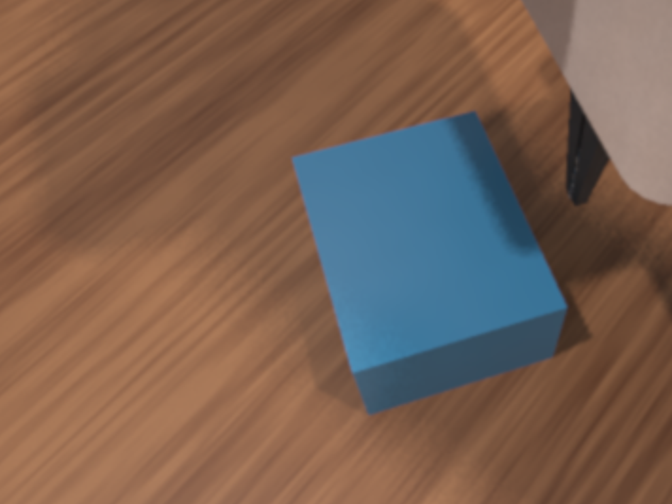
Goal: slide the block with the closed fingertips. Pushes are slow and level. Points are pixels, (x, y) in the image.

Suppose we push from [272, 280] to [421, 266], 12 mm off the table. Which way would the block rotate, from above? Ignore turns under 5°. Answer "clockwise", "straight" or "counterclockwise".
straight
